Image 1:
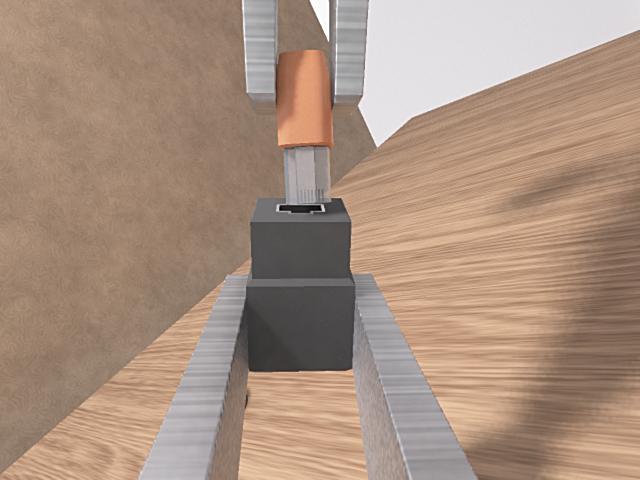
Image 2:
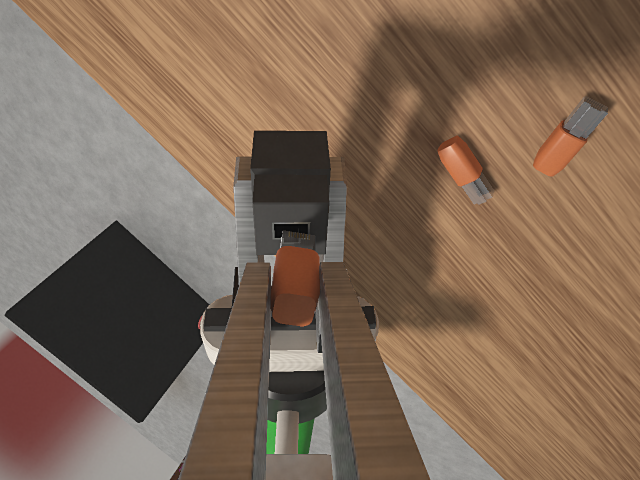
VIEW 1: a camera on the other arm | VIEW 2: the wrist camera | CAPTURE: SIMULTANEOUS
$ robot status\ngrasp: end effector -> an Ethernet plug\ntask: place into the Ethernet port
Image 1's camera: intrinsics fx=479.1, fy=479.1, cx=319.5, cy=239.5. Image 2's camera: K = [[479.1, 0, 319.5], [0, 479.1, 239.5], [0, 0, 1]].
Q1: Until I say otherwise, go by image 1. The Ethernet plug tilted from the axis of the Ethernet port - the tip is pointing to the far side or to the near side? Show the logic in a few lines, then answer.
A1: If it were straight, the Ethernet plug would be seen about 76° from end-on
It's seen about 90° from end-on
Its back end leans 90 - 76 = 14° to the far side, so its tip points to the near side
Answer: near side

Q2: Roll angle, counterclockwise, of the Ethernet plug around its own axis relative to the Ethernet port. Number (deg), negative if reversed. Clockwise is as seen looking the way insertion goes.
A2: -9

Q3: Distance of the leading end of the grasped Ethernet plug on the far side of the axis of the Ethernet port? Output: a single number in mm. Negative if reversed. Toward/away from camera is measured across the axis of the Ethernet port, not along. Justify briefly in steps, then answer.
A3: Image 1: tip at x=309, y=203, Ethernet port at x=300, y=208
Image 2: tip at x=297, y=240, Ethernet port at x=291, y=230
Let g be the gap along the axis, d the offset away from image 1's camera, and s the offset to the right in image 1
s ≈ 2.4 mm
In image 1 it looks 1.2 mm out along the axis: 0.97 g + 0.25 d = 1.2
In image 2 it looks 3.4 mm out along the axis: 0.69 g - 0.73 d + 0.02 s = 3.4
Solving: g = 1.9 mm, d = -2.8 mm
Answer: -2.8

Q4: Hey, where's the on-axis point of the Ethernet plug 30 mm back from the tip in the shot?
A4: x=304, y=91

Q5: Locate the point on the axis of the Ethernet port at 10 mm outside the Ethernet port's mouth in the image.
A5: x=300, y=172

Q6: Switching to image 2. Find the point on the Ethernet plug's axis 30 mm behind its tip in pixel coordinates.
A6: x=295, y=291

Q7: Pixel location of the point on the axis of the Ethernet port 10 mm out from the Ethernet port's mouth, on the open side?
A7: x=291, y=251

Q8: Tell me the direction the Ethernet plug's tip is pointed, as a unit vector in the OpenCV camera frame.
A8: [-0.01, -0.51, 0.86]

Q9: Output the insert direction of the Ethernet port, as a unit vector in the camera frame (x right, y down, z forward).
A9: [-0.05, -0.70, 0.71]

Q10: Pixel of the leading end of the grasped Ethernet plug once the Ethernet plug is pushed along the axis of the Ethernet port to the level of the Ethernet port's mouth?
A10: x=297, y=236

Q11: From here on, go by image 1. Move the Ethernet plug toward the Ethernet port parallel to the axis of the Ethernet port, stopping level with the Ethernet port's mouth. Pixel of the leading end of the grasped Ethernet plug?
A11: x=309, y=210
